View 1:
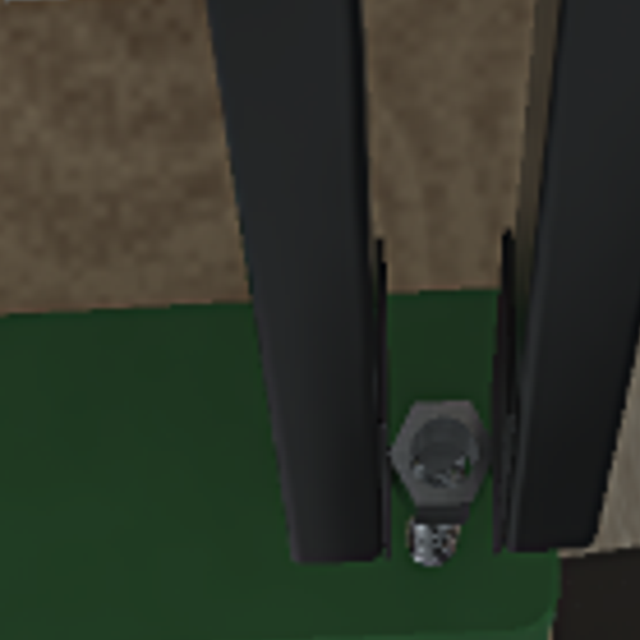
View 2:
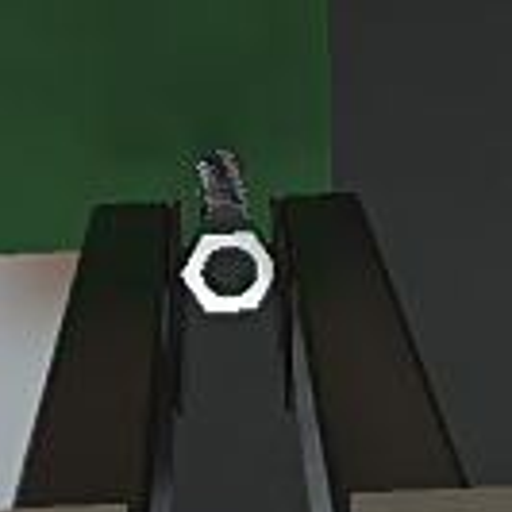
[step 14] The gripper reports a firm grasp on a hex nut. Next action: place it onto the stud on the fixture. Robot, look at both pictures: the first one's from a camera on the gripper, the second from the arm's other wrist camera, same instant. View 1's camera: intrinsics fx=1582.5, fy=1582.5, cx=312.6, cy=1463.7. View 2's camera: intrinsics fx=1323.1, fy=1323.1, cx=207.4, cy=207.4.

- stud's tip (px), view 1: [439, 444]
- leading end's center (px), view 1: [440, 476]
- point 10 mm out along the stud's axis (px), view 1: [442, 390]
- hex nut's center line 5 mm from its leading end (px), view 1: [442, 453]
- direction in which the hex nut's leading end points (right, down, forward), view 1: [0.03, -0.14, 0.99]
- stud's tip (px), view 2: [225, 225]
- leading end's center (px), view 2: [227, 254]
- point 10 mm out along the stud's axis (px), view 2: [228, 256]
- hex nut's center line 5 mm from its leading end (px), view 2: [229, 271]
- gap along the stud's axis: 0.6 mm
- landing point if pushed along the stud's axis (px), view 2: [227, 252]
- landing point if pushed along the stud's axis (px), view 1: [440, 480]
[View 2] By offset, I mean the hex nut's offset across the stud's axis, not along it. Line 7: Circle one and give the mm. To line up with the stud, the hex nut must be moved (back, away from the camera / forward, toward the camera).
Forward, toward the camera, 3.5 mm
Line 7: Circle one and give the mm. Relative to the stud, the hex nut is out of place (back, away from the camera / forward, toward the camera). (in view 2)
Back, away from the camera, 3.5 mm
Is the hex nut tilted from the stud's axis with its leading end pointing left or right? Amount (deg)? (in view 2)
1° left
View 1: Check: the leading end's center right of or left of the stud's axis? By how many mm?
0.3 mm right
